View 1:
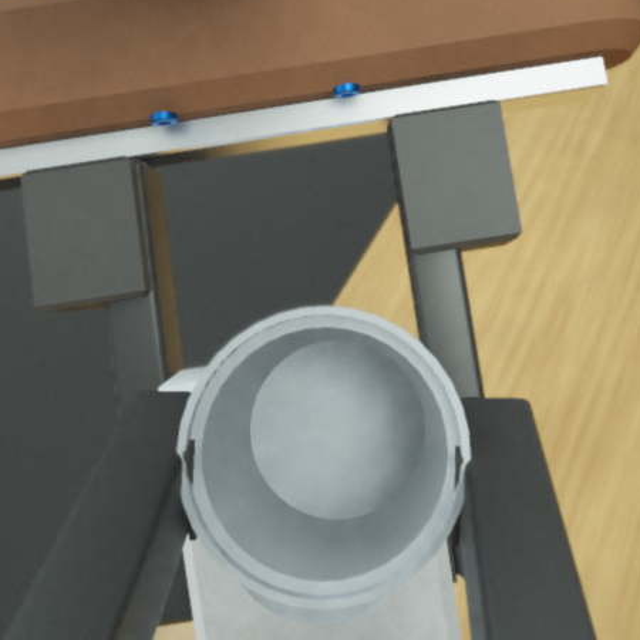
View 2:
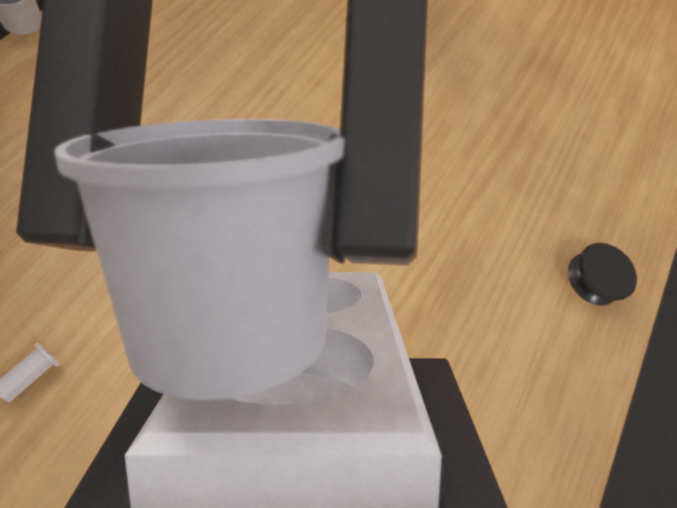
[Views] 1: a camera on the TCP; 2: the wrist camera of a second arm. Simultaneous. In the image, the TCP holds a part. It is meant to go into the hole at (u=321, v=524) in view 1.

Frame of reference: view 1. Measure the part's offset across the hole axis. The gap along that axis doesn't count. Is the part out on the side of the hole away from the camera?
No

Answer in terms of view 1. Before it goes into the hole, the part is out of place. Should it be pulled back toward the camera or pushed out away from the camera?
Pushed out

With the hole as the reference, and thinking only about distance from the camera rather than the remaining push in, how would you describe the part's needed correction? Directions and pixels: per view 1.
Further from the camera

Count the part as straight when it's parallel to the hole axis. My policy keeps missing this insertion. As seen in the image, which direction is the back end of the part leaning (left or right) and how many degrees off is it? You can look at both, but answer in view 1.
Left, 2 degrees

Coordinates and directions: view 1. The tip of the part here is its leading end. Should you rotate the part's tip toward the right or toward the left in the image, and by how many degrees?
Toward the left, 2°

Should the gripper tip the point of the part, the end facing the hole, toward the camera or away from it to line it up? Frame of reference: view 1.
Toward the camera

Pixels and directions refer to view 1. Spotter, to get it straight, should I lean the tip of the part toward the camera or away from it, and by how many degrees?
Toward the camera, 8°
